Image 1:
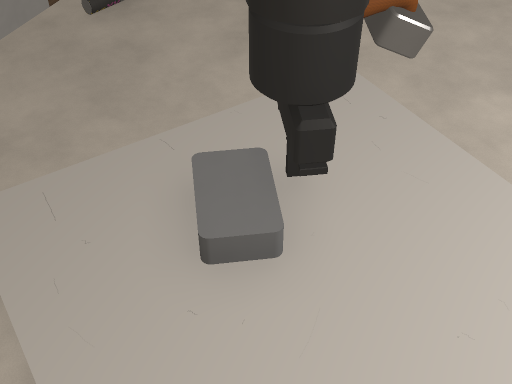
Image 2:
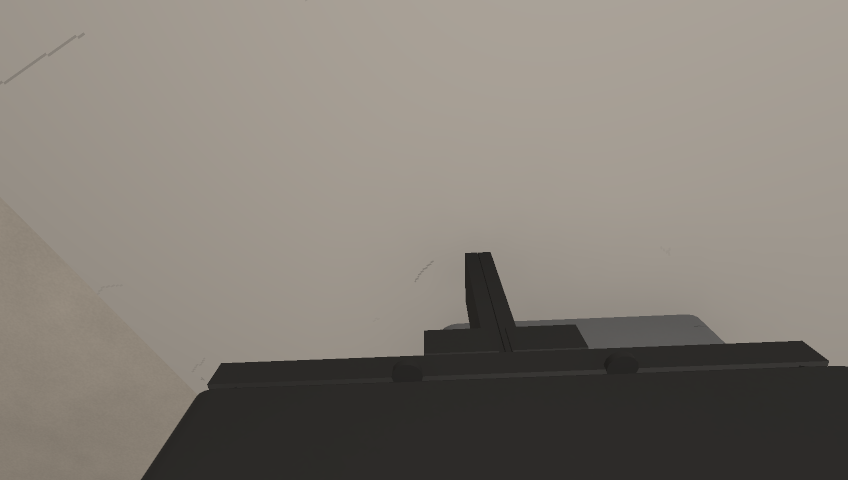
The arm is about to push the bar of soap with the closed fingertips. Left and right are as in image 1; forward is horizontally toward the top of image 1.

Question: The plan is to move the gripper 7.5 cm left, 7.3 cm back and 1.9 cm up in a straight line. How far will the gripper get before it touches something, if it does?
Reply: About 1.8 cm
